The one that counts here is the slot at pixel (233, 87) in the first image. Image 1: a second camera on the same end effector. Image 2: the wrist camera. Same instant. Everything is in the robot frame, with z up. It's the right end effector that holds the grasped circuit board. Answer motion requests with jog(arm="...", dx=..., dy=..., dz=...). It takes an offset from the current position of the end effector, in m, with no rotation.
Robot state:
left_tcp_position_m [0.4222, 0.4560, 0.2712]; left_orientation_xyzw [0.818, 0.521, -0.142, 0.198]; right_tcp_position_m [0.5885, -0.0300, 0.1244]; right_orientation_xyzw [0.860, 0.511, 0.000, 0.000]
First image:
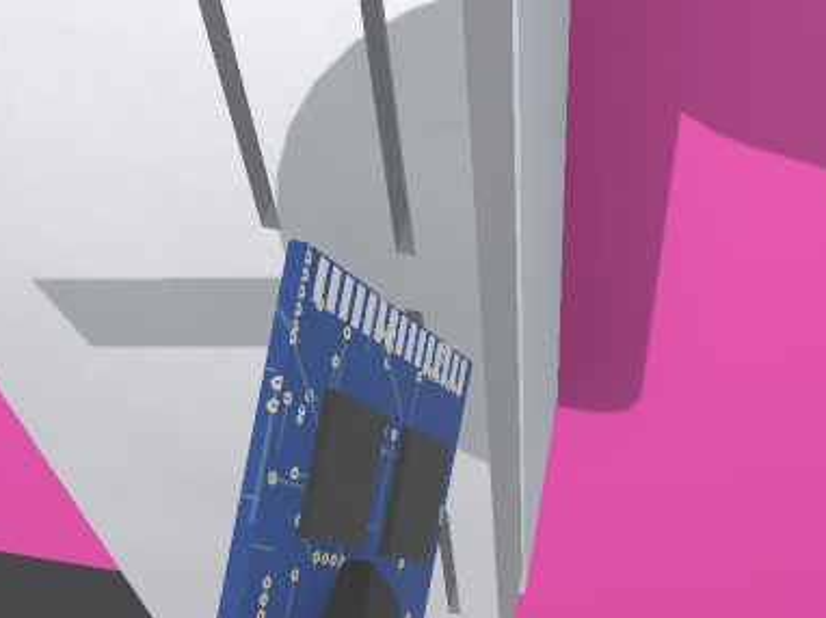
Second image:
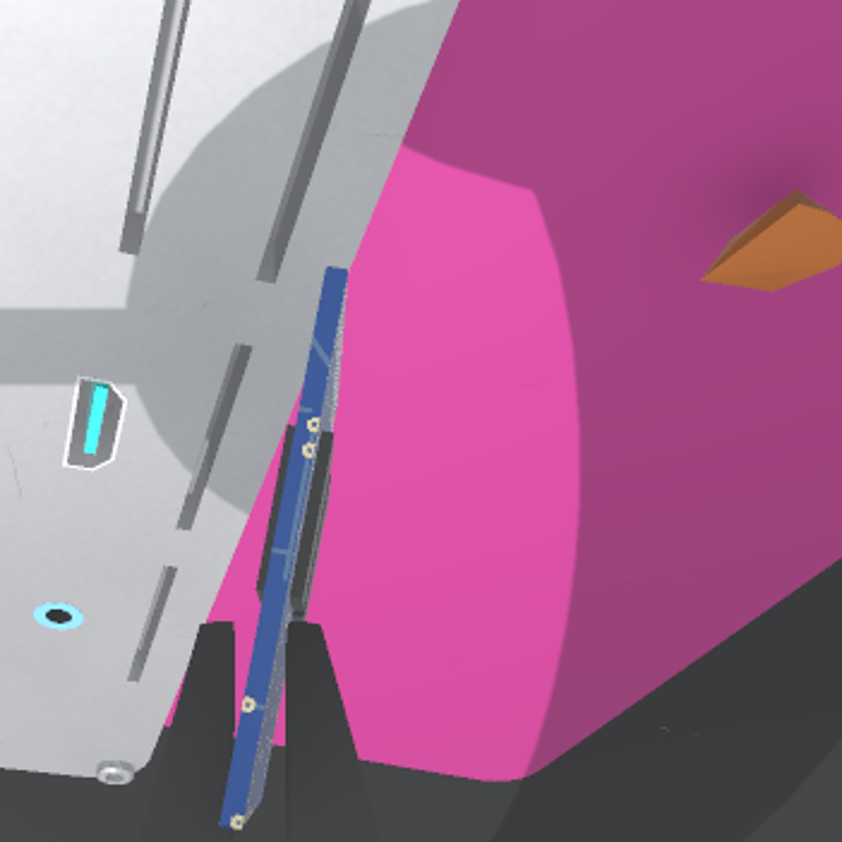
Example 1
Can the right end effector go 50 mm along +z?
jog(arm="right", dx=0.0000, dy=0.0000, dz=0.0500)
